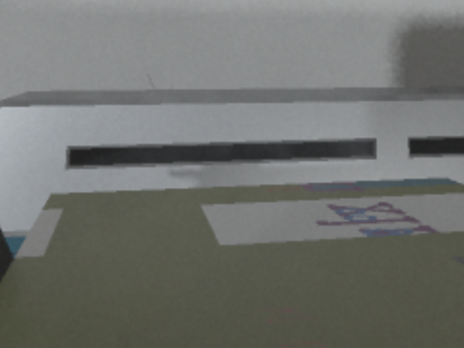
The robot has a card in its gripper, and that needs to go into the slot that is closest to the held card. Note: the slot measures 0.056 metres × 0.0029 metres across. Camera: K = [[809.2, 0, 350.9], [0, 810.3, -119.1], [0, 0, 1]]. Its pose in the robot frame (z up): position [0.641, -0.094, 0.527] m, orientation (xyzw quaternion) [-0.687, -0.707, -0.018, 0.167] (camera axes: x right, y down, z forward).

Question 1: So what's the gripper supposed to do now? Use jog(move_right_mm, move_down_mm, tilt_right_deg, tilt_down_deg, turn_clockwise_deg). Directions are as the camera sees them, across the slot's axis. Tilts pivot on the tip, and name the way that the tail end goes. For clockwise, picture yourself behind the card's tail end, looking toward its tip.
jog(0.5, -0.2, 0, 0, 0)
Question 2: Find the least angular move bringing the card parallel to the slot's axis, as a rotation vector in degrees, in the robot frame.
[0, 0, 0]
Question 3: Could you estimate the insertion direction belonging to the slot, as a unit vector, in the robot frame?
[0.00, 0.00, -1.00]
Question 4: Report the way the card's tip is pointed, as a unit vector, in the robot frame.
[0.00, 0.00, -1.00]
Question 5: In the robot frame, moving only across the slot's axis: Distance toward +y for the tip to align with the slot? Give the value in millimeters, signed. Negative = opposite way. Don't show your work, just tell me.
0.5
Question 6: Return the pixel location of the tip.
[260, 188]
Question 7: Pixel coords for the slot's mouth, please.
[229, 153]
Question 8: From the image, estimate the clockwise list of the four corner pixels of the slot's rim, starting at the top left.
[69, 149], [374, 140], [374, 156], [68, 166]
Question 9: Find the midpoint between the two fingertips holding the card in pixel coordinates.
[351, 235]
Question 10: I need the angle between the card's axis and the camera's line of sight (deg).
12°
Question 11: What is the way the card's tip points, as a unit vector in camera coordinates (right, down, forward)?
[-0.26, 0.20, 0.94]
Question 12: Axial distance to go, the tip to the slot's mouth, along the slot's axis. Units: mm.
Hard to tell from nearly end-on: probably 28 to 45 mm. A side view would help.
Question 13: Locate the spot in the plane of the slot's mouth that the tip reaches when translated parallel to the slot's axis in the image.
[226, 154]
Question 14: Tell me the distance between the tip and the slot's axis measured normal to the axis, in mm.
0.5 mm
